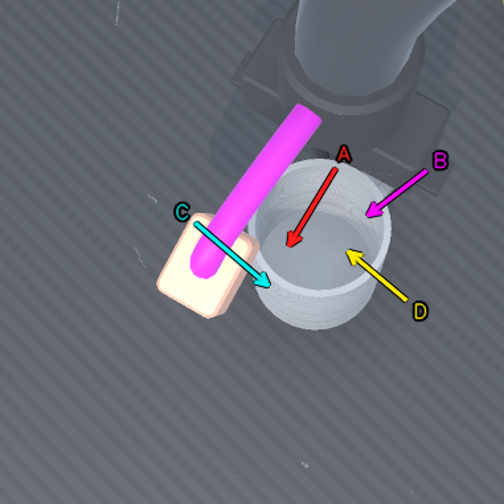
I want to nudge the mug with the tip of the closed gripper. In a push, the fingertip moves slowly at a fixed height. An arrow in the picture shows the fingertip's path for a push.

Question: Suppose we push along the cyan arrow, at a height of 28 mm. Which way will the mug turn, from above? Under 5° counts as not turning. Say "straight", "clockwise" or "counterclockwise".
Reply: counterclockwise
